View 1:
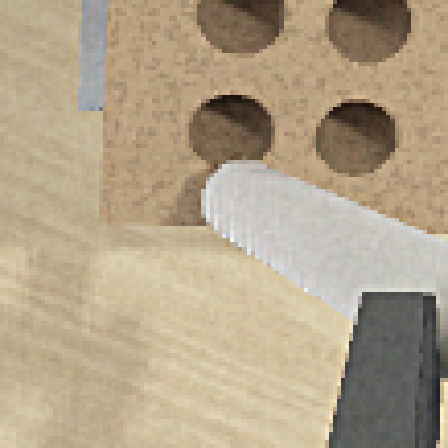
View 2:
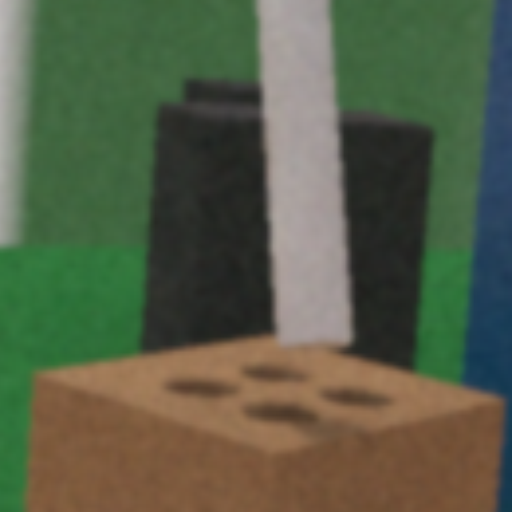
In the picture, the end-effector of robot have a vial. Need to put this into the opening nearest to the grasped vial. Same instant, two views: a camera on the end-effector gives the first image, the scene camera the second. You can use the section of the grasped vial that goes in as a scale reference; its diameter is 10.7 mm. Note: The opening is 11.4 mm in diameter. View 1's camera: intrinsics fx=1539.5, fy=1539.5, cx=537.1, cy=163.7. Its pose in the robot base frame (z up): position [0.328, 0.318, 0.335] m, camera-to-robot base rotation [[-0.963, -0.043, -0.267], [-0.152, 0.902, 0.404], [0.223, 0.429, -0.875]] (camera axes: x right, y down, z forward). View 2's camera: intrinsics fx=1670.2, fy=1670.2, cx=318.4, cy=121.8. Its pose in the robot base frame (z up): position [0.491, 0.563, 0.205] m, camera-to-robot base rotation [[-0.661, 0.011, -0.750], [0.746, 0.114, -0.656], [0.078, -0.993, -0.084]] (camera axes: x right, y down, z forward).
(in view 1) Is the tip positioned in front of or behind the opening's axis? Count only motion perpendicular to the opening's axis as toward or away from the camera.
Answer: behind
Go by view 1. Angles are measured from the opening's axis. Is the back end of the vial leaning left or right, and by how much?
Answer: Right, 12.8°
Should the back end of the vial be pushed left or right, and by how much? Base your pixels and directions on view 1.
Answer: Left, 12.8°
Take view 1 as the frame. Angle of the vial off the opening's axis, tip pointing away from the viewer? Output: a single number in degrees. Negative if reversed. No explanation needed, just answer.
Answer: 17.6
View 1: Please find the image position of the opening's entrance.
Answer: [232, 134]
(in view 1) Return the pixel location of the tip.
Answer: [241, 199]
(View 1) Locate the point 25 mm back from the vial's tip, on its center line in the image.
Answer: [294, 227]
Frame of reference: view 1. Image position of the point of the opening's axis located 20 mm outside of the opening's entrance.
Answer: [240, 201]
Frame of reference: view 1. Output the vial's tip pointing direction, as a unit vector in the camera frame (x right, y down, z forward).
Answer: [-0.42, -0.11, 0.90]
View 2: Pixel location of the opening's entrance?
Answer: [282, 411]
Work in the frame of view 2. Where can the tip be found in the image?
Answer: [315, 346]
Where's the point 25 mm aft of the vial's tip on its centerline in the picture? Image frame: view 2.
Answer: [304, 177]
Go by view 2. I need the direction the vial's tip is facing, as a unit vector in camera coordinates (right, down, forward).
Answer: [0.06, 0.96, -0.26]
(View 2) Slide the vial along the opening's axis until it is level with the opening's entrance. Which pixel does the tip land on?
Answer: [309, 417]
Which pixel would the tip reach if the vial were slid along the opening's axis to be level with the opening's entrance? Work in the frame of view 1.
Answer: [237, 164]
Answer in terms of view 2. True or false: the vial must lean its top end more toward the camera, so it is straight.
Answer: True
